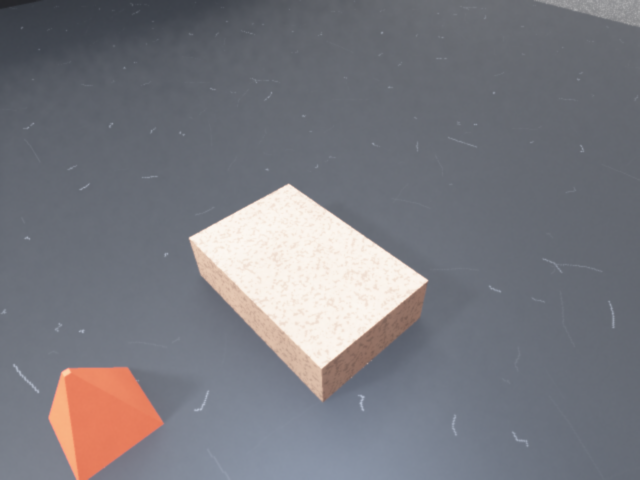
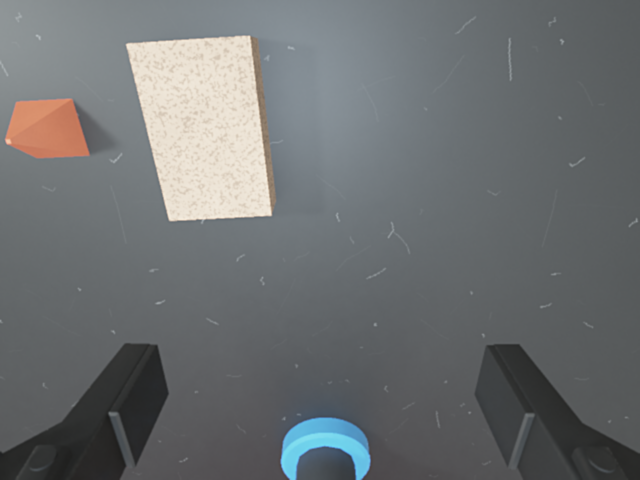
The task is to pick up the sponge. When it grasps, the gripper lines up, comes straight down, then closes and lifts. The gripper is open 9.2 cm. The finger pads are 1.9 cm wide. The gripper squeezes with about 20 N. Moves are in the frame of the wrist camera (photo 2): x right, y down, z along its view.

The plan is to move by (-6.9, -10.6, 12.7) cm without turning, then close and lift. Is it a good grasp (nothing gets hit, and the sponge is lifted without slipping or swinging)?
Yes

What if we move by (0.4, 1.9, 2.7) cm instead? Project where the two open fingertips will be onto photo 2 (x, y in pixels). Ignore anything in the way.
(206, 394) and (459, 395)

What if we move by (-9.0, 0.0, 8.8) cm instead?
(61, 312) and (236, 312)
